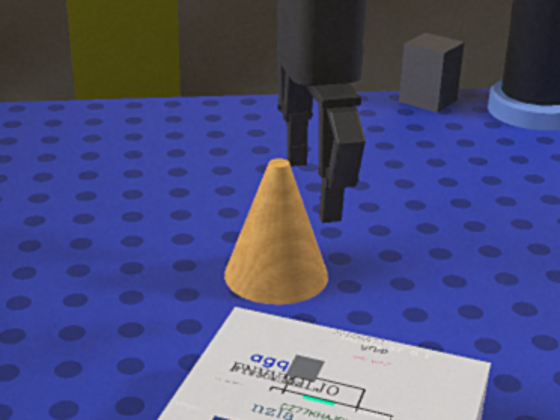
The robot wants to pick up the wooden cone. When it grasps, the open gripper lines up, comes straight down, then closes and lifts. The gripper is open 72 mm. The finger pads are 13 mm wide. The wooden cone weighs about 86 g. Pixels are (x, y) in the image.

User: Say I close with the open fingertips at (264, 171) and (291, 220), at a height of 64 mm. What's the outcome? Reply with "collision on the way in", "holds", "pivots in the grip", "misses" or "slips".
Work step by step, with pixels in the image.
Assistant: Way in: clear.
The fingers overlap it by 23 mm from their tips.
Width at the pads: 28 mm
Once gripped, the pads press on it about 20° from head-on.
Weight: about 86 g
Center of mass: (277, 243), 1 mm horizontally from the middle of where it's gripped
The pads can hold that.
Answer: holds
